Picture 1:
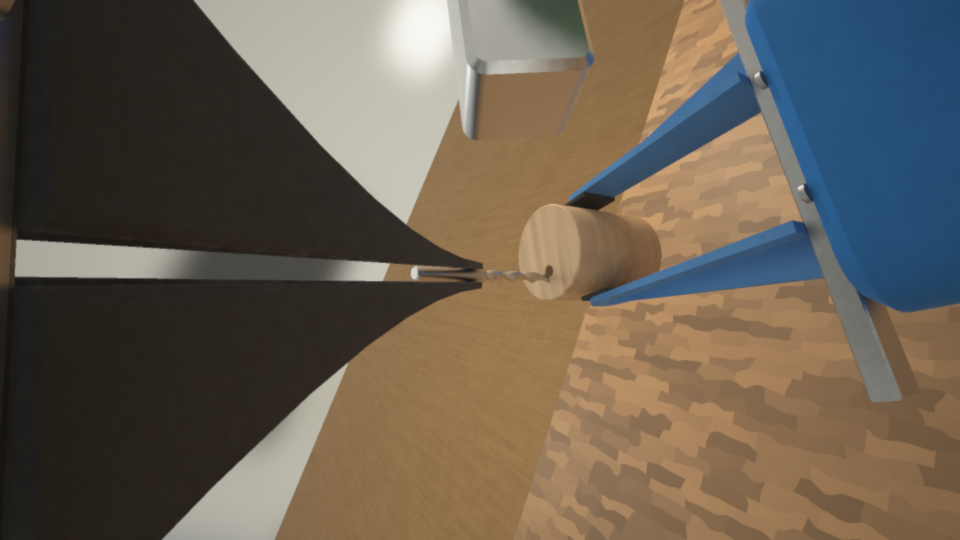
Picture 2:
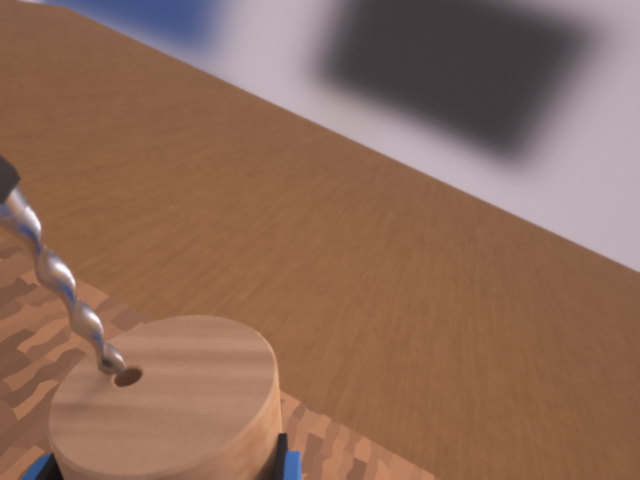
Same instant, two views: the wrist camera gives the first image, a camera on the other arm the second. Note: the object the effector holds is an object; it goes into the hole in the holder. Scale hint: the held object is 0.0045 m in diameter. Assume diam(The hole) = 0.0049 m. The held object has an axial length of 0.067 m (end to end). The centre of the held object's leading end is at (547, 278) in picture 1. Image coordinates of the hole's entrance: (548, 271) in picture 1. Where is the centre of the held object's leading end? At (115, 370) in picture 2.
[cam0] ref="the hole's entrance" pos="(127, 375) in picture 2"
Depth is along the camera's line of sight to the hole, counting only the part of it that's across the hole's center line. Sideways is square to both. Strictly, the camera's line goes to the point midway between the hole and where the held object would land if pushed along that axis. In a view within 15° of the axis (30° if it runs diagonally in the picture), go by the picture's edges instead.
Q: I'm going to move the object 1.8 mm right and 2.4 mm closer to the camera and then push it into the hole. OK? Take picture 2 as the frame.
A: Not yet. Swing the object's tail end 10° right and 9° farther from the camera, pivoting on its leading end. Then make that move, and push it straight in.
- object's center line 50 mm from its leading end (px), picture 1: (455, 274)
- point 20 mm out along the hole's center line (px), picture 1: (508, 269)
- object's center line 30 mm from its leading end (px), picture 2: (36, 248)
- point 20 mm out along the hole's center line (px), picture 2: (102, 284)
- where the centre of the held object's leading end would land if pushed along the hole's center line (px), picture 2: (115, 371)
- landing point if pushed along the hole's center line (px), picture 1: (548, 278)
